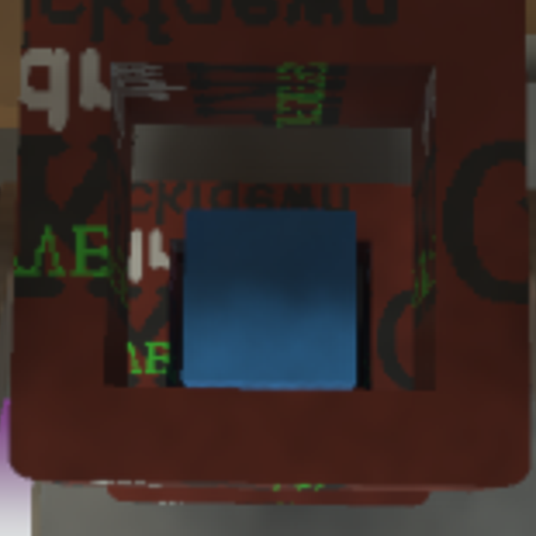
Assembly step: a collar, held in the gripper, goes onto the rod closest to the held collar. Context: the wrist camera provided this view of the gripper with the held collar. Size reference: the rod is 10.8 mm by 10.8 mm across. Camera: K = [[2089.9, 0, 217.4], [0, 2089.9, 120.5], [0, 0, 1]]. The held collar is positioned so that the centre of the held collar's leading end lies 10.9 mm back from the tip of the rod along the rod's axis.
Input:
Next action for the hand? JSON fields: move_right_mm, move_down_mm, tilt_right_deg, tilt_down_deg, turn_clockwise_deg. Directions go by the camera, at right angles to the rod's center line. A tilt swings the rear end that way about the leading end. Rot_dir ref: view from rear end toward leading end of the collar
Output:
{"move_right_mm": -0.1, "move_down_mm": 0.6, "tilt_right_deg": 0, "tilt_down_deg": 0, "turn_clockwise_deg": 0}

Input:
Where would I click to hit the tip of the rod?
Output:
x=269, y=294

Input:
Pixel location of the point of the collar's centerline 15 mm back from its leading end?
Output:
x=271, y=229

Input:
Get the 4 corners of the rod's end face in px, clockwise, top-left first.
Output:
x=185, y=208, x=356, y=210, x=356, y=382, x=182, y=380

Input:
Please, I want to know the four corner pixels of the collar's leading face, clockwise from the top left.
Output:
x=57, y=47, x=490, y=51, x=494, y=492, x=44, y=485

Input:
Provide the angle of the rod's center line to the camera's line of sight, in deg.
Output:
6°

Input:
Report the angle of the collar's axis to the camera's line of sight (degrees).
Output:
7°

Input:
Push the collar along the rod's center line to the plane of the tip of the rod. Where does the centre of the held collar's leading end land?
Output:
x=270, y=285

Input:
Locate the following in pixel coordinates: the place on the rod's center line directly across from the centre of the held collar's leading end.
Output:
x=270, y=275

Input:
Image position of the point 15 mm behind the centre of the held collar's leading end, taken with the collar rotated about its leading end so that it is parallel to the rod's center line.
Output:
x=271, y=230
